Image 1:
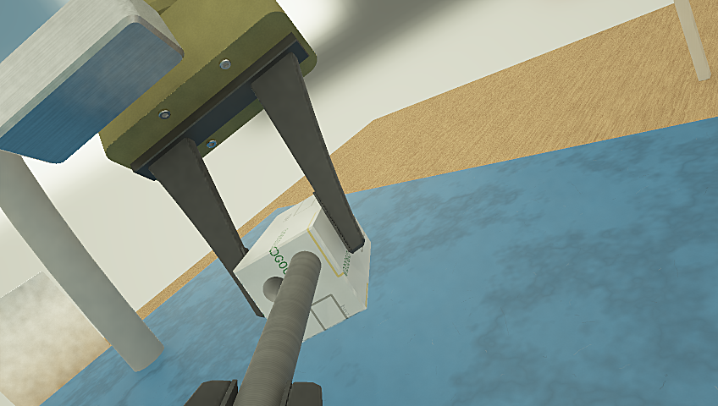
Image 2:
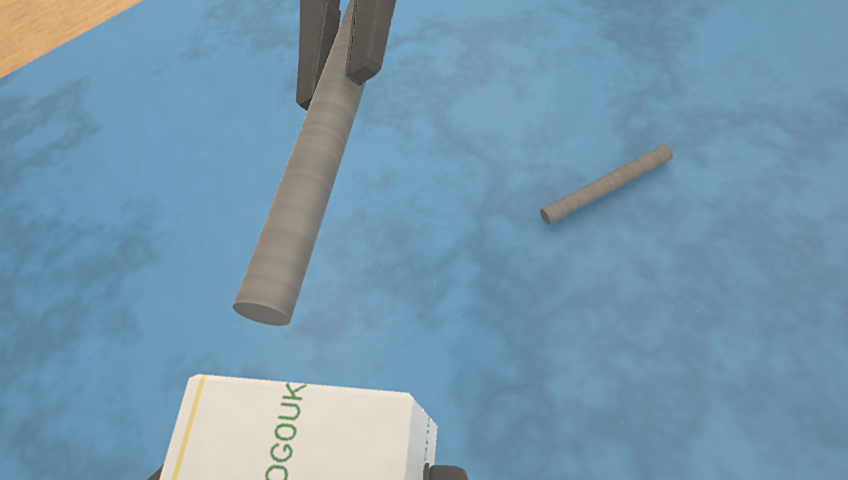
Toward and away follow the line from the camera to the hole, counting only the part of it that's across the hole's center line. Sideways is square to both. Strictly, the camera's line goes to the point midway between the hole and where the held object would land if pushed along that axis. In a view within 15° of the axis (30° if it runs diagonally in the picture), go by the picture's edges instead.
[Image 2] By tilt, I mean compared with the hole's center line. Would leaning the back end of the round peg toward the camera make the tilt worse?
No

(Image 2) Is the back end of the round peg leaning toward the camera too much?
No

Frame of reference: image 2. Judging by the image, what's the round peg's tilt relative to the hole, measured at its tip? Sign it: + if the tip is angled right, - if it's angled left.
-4.8°

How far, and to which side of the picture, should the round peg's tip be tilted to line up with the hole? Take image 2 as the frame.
4.8° to the right

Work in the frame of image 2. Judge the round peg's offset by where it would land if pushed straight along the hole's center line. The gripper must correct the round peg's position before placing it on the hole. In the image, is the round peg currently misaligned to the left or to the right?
To the left
